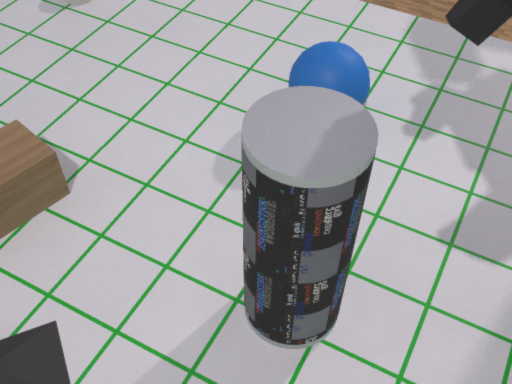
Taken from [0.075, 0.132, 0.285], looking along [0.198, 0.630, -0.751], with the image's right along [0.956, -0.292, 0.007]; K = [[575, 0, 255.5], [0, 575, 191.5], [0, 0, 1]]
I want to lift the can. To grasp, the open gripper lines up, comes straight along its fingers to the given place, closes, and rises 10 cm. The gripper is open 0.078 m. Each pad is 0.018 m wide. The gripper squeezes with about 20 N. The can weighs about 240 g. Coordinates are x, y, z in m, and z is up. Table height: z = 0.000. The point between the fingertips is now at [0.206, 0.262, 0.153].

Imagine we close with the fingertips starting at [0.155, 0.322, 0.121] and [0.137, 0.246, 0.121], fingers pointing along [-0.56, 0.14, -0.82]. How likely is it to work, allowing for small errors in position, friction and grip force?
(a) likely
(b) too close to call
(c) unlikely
a
